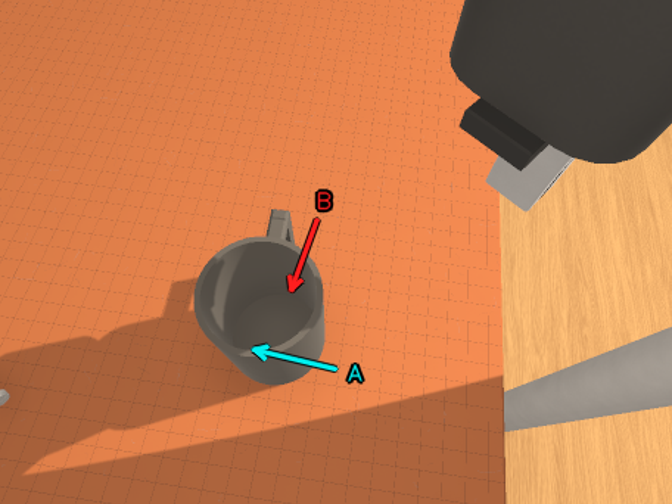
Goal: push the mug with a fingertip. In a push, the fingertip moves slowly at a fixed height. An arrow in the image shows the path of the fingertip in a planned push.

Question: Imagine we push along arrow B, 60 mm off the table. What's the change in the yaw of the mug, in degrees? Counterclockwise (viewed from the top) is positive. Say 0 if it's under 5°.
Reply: -14
